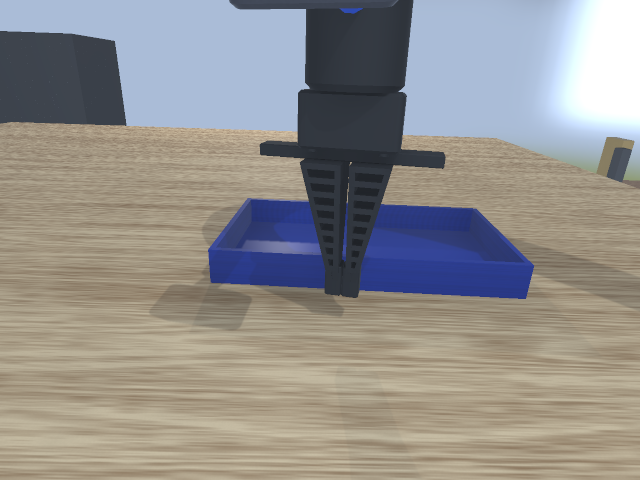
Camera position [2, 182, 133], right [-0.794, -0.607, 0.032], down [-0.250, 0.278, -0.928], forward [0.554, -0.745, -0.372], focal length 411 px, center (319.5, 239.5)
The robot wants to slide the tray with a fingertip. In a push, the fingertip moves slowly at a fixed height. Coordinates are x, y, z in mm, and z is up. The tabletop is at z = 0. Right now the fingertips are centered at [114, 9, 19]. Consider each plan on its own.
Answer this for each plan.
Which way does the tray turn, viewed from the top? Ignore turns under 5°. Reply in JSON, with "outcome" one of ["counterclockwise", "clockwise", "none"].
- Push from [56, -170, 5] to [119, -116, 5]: {"outcome": "none"}
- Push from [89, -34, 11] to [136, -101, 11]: {"outcome": "counterclockwise"}
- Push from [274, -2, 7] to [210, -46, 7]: {"outcome": "none"}
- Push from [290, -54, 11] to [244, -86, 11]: {"outcome": "clockwise"}
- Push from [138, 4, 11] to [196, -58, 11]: {"outcome": "clockwise"}
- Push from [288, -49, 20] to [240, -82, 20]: {"outcome": "clockwise"}
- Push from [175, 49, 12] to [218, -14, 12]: {"outcome": "clockwise"}
